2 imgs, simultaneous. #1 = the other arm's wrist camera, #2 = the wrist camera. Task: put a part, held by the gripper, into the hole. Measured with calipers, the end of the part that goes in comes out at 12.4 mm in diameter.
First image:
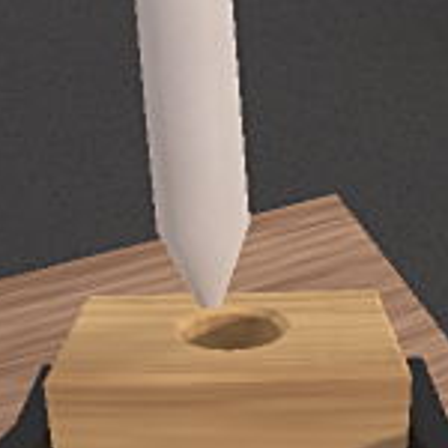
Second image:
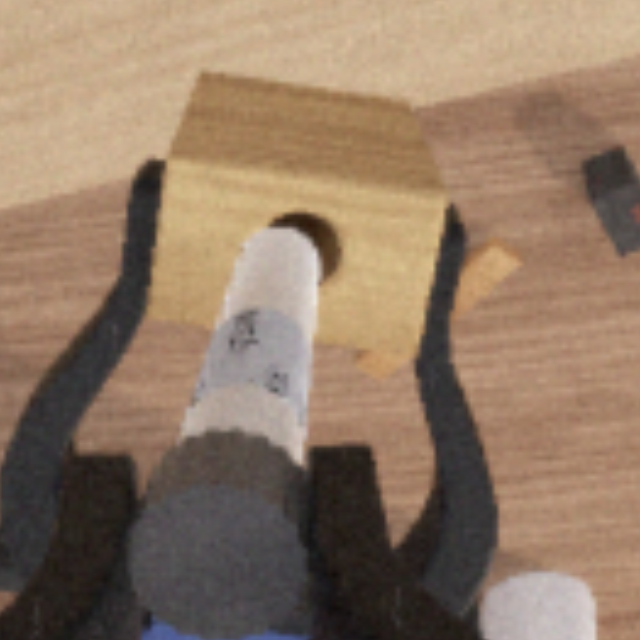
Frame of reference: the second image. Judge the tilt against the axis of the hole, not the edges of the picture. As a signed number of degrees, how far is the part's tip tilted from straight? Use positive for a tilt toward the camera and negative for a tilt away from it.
-3°
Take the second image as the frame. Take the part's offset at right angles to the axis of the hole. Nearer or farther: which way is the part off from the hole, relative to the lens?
Nearer
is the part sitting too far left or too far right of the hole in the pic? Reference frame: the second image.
too far left
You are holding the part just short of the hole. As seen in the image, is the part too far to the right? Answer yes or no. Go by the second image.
No
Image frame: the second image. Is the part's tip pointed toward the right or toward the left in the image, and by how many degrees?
Toward the right, 2°
